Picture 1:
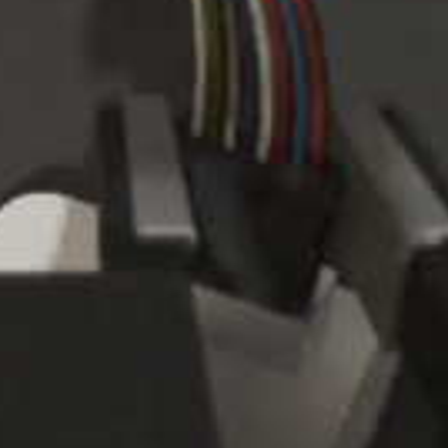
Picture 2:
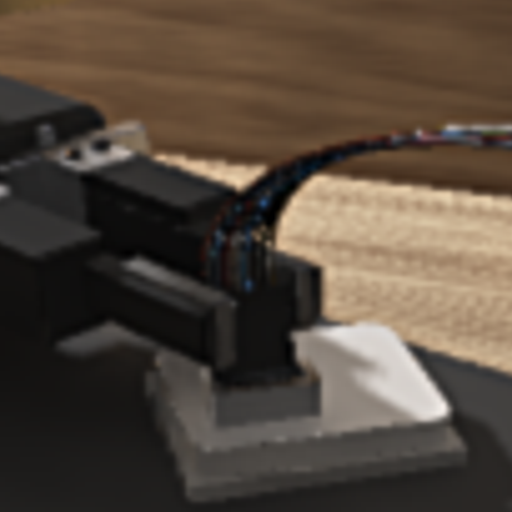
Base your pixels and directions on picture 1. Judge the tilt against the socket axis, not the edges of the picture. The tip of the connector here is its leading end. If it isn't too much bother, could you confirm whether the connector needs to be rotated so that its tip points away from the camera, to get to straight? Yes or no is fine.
No
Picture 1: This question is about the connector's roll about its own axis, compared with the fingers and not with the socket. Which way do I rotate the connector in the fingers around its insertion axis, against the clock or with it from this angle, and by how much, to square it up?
Against the clock, 32.1°
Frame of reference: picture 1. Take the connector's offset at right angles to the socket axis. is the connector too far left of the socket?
no
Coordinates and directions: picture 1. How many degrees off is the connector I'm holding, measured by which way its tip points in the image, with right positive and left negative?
-3.6°
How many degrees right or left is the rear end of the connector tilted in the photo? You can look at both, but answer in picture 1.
3.6° right.
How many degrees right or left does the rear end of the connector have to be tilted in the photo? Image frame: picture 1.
3.6° left.
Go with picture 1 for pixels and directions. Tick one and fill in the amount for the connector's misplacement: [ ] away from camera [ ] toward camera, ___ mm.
Toward camera, 2 mm
